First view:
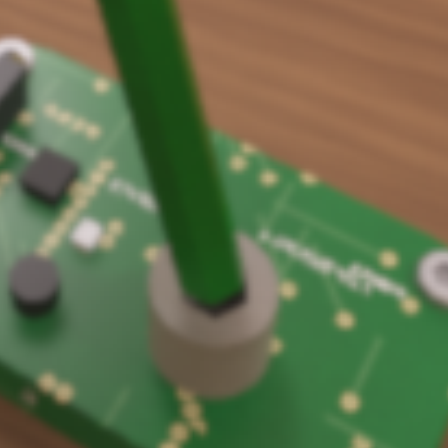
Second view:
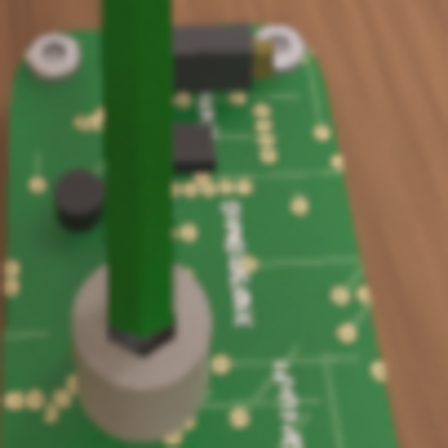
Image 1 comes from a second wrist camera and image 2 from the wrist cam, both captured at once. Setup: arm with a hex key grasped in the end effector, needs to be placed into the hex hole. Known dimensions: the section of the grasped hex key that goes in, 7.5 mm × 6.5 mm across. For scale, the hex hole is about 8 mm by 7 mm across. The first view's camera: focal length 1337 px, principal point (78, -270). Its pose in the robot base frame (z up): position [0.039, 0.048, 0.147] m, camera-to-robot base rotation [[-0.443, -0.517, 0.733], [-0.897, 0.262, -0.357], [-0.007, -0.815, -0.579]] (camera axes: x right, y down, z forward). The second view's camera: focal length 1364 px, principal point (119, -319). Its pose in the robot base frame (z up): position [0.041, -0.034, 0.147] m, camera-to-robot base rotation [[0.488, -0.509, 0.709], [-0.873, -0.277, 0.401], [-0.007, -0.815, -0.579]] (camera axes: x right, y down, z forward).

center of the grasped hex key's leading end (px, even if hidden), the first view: (212, 278)
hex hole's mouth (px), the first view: (213, 283)
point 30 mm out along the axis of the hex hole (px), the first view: (230, 96)
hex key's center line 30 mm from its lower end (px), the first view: (153, 60)
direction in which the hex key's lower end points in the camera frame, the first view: [0.23, 0.87, 0.44]
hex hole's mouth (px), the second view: (141, 319)
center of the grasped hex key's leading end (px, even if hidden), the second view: (140, 312)
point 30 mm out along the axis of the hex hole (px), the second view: (142, 126)
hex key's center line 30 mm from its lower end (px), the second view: (137, 50)
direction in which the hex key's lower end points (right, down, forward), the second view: [0.02, 0.94, 0.34]
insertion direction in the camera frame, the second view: [0.01, 0.82, 0.58]
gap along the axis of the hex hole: 1.0 mm
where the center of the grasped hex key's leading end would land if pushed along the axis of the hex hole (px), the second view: (140, 318)
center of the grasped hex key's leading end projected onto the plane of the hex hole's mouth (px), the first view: (212, 283)
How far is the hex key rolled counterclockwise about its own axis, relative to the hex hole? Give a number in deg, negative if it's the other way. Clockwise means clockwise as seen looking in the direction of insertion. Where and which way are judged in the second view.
-2.7
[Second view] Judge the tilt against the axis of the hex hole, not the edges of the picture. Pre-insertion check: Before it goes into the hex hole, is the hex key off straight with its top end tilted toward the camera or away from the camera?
Its top end is tilted 15.5° away from the camera.
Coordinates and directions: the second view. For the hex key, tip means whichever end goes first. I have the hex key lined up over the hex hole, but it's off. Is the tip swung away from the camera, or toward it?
Toward the camera.
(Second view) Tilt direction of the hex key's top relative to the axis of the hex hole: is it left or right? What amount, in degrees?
left, 0.8 degrees
